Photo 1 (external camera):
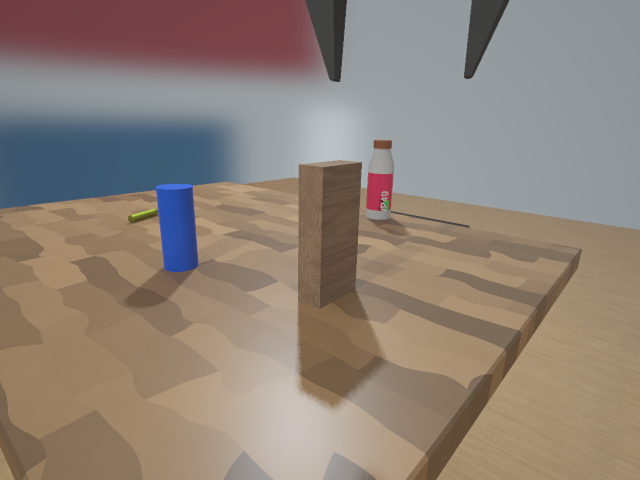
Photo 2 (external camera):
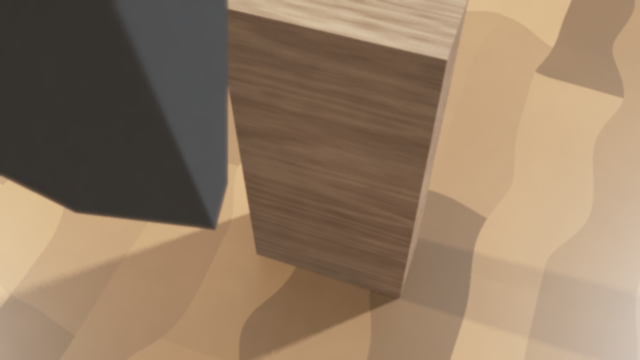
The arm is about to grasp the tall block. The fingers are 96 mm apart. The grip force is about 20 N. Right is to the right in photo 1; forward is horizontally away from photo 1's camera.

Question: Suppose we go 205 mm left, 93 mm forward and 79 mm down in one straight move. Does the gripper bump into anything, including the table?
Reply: No.
